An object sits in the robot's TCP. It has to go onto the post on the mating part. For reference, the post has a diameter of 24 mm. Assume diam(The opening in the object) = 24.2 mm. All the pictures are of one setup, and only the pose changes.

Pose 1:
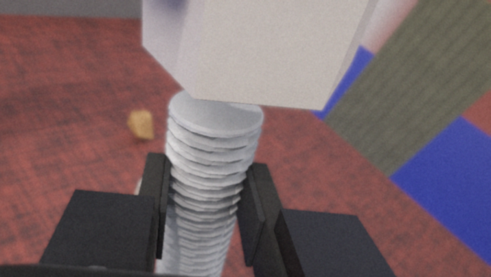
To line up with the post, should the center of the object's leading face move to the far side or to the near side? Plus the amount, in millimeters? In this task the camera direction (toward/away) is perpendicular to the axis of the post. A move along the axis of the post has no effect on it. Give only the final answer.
1.6 mm to the far side
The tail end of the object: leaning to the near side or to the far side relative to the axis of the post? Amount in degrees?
4 degrees to the near side

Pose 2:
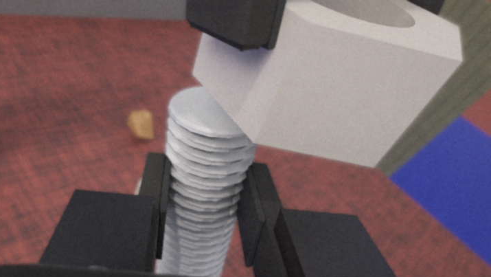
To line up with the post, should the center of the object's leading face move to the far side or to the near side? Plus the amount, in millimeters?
3.8 mm to the far side
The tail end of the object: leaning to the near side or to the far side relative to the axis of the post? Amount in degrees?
3 degrees to the near side

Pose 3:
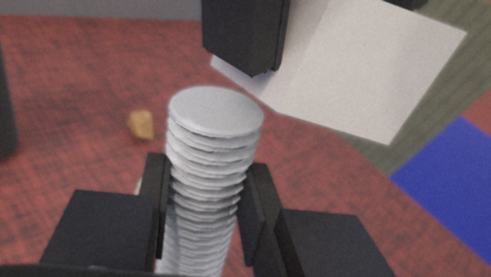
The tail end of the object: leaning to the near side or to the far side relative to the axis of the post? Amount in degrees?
10 degrees to the far side

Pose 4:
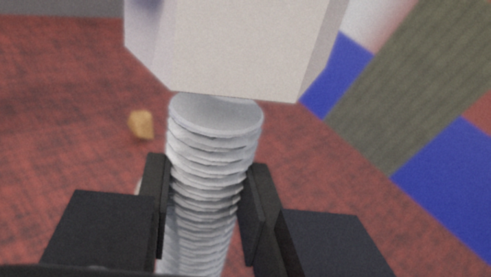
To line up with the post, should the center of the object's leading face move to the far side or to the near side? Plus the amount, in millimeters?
0.0 mm
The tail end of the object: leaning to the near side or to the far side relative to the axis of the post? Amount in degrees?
0 degrees
